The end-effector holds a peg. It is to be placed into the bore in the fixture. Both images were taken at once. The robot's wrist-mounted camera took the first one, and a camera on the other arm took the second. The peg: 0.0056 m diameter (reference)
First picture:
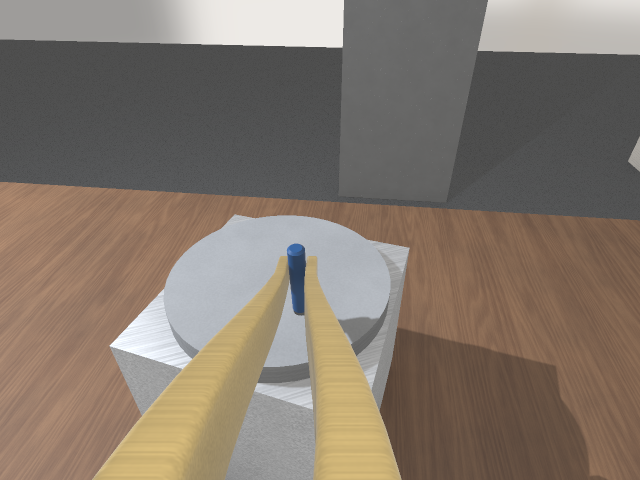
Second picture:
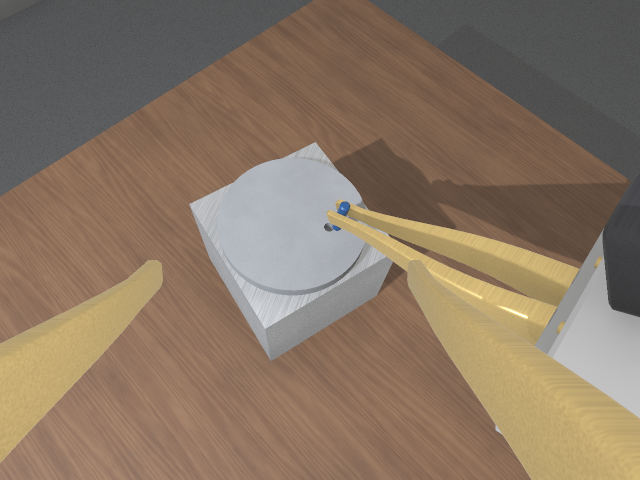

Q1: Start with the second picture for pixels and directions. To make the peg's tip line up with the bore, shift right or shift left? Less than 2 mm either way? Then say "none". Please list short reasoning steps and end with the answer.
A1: Tip at (336, 227), bore at (329, 227)
Gap along the axis ≈ 6.1 mm
Pushed straight in, it lands at (335, 231)
Its miss has a component of 7.5 px right
Scale that way ≈ 1.67 px/mm
Offset = 7.5 / 1.67 = 4.5 mm
Answer: left

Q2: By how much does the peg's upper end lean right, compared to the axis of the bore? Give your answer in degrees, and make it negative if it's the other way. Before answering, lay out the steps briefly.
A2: Tip at (336, 227)
20 mm back along its center line: (342, 212)
If it were straight, that would be at (339, 209)
The difference has a component of 3.0 px right
At about 1.82 px/mm, that's 3.0 / 1.82 = 1.6 mm
Its upper end leans asin(1.6 / 20) = 5° that way, so its tip points left
Answer: +5

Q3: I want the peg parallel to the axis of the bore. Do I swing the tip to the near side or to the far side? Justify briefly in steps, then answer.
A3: If it were straight, the peg would be seen about 28° from end-on
It's seen about 25° from end-on
Its upper end leans 28 - 25 = 3° to the near side, so its tip points to the far side
Answer: near side

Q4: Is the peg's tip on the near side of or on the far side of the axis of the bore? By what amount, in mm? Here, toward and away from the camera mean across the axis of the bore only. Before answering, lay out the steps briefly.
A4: The second picture: tip at (336, 227), bore at (329, 227)
The first picture: tip at (300, 308), bore at (301, 309)
Let g be the gap along the axis, d the offset away from the second picture's camera, and s the offset to the right in the second picture
s ≈ 4.5 mm
In the second picture it looks 0.7 mm out along the axis: 0.47 g + 0.88 d - 0.01 s = 0.7
In the first picture it looks 0.6 mm out along the axis: 0.7 g + 0.3 d - 0.65 s = 0.6
Solving: g = 6.1 mm, d = -2.4 mm
Answer: 2.4 mm to the near side
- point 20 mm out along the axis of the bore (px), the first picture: (299, 268)
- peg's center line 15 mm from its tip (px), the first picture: (298, 279)
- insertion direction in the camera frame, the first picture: [0.00, 0.81, 0.59]
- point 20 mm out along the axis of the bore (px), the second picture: (331, 210)
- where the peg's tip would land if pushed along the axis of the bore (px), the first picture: (301, 320)

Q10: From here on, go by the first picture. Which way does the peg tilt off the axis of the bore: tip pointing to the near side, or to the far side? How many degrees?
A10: 6° to the far side

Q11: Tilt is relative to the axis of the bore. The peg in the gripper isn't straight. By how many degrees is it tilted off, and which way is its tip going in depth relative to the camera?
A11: 6°, tip away from the camera
